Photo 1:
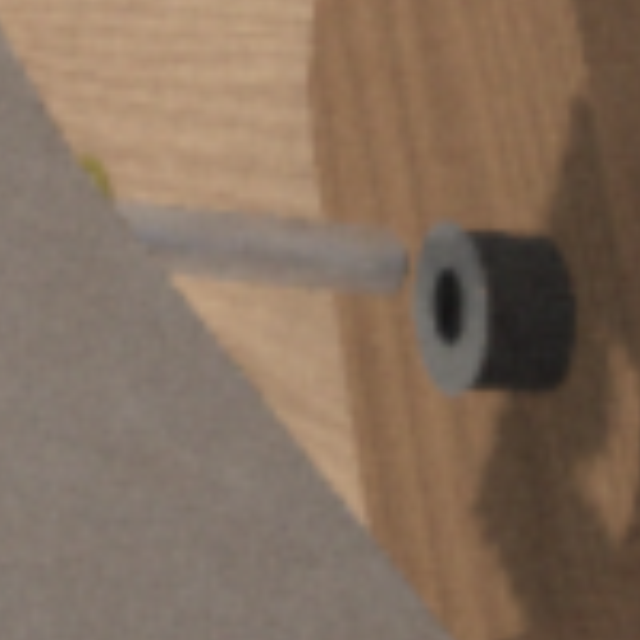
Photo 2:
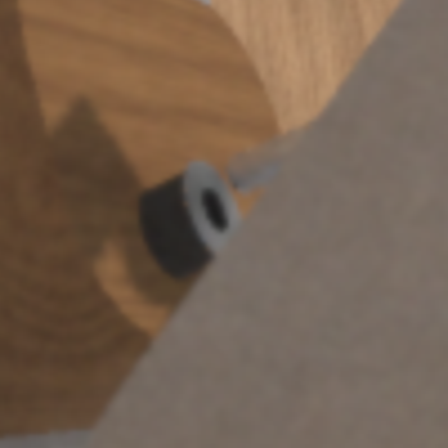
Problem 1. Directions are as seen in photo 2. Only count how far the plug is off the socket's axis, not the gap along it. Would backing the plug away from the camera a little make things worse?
Yes
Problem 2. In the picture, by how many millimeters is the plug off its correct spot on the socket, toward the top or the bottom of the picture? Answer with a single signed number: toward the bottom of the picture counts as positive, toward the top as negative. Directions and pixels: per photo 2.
-1.9 mm
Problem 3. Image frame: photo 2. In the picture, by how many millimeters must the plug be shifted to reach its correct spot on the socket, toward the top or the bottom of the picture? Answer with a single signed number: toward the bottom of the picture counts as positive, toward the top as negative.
+1.9 mm
